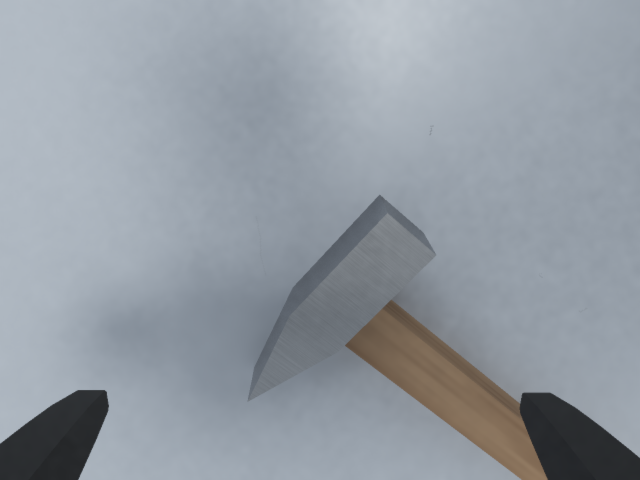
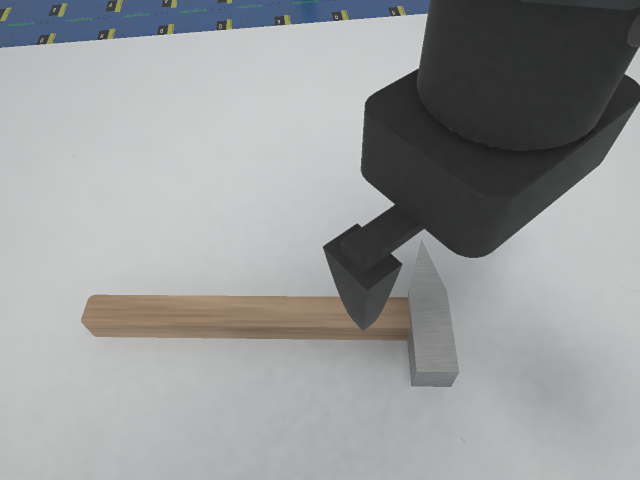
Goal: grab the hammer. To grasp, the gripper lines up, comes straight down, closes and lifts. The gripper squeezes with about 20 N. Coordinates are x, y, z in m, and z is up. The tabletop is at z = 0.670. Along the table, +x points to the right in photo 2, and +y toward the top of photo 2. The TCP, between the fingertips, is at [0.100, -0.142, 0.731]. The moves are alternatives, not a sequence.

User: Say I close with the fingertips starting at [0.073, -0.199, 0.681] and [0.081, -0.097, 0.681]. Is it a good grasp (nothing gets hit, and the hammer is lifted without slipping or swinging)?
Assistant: Yes.

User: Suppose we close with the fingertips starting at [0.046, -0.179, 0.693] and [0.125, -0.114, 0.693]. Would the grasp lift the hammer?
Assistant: No

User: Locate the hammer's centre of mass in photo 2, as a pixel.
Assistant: [404, 321]

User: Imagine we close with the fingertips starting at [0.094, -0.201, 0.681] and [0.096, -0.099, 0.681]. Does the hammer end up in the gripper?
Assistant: Yes

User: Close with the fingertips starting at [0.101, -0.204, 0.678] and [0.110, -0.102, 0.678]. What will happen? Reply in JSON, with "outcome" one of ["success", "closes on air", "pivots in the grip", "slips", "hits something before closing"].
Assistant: {"outcome": "slips"}

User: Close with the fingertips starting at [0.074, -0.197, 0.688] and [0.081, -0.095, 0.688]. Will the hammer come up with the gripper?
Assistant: No.

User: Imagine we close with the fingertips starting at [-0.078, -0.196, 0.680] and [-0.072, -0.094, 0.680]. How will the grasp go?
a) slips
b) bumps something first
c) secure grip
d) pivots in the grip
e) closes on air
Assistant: d

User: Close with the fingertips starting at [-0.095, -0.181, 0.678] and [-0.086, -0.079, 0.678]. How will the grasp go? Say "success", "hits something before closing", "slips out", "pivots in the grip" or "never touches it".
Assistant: pivots in the grip
